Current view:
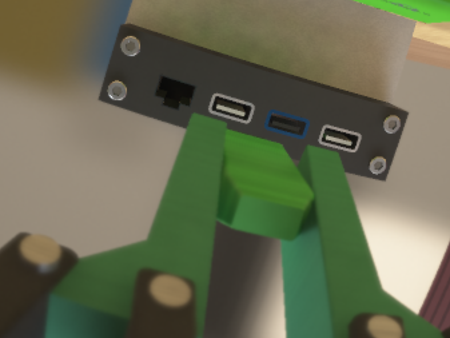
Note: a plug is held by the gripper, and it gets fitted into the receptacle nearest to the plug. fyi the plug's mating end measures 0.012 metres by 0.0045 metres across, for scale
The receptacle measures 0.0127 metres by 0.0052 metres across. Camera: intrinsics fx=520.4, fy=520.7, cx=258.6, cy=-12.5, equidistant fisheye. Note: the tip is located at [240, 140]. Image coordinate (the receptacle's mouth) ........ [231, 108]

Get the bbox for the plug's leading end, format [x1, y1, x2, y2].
[214, 125, 266, 154]

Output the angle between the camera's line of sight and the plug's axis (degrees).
15

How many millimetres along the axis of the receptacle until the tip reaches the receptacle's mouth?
Can't tell exactly when looking along the axis: roughly 32 to 50 mm. A side view would help.

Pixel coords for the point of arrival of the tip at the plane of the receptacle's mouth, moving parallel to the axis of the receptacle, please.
[230, 108]

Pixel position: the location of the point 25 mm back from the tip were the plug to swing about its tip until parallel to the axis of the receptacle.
[249, 170]

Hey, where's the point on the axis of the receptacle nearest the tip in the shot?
[241, 139]

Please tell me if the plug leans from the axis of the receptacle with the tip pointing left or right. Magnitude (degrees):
1° left

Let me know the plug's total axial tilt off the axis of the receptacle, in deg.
1
